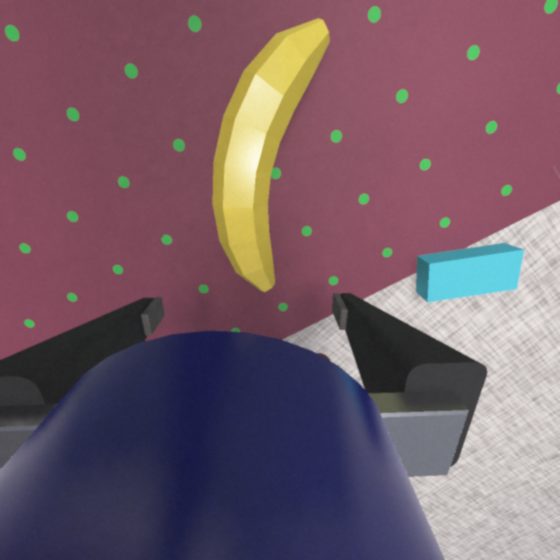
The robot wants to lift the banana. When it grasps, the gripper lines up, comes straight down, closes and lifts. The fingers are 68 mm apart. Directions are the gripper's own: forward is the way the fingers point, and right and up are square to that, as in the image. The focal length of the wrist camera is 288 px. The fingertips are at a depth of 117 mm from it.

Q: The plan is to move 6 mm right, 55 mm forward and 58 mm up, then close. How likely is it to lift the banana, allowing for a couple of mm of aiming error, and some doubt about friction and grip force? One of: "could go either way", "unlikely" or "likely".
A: likely

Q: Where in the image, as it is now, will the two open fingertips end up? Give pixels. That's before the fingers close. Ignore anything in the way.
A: (194, 151) and (329, 150)
